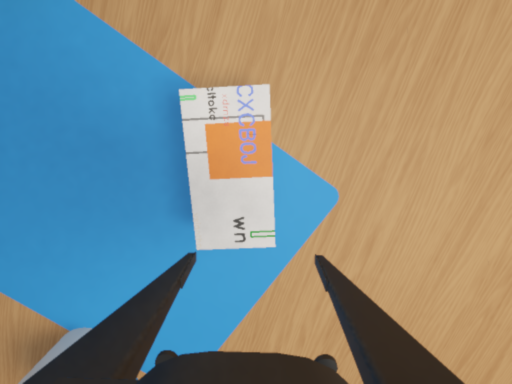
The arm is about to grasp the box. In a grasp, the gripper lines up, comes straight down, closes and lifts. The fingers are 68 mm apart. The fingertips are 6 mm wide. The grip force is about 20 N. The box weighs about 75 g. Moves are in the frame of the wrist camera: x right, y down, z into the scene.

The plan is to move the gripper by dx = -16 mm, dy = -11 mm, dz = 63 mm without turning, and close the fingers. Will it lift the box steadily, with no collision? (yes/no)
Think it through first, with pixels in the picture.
Open fingertips: (194, 224) and (277, 225)
Their height above the table: 22 mm
Way in: clear.
The fingers overlap it by 24 mm from their tips.
Width at the pads: 58 mm
Once gripped, the pads press on it head-on.
Weight: about 75 g
Center of mass: (233, 168), 47 mm horizontally from the middle of where it's gripped
The pads can hold that.
Answer: yes
